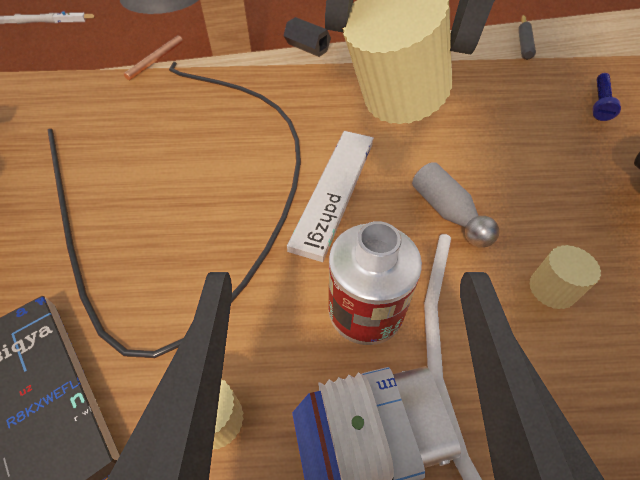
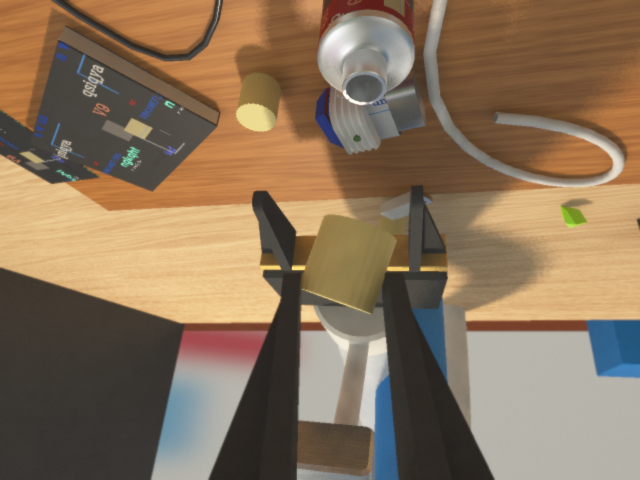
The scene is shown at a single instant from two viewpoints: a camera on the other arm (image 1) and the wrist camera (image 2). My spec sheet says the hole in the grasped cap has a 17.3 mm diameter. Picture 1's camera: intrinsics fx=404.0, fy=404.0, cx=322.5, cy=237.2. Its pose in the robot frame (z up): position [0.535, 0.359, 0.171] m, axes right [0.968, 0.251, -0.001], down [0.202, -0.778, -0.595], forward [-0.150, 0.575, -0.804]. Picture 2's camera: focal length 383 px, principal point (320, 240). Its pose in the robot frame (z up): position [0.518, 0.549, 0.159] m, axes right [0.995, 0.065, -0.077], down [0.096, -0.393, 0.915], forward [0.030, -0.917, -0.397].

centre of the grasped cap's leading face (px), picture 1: (406, 89)
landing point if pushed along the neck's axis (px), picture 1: (380, 228)
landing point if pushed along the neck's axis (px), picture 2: (365, 79)
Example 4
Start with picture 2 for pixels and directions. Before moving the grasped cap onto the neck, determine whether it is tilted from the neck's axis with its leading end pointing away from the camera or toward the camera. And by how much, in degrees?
toward, 13°
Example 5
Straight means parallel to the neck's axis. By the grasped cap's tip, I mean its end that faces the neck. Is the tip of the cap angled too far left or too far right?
Too far right
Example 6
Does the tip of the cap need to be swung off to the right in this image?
No.
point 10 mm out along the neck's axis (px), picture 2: (363, 111)
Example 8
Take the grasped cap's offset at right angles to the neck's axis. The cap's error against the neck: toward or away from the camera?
Toward
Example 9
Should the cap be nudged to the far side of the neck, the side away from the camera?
Yes
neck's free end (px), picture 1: (379, 237)
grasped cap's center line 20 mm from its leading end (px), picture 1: (394, 18)
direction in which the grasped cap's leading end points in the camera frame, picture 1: [0.31, 0.41, 0.86]
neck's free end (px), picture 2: (364, 89)
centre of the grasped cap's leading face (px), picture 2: (359, 229)
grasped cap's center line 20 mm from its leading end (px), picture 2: (336, 296)
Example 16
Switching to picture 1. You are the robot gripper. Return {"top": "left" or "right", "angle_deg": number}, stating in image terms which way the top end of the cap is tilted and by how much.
{"top": "left", "angle_deg": 15}
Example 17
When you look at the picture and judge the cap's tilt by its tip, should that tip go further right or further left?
The tip should go further left.
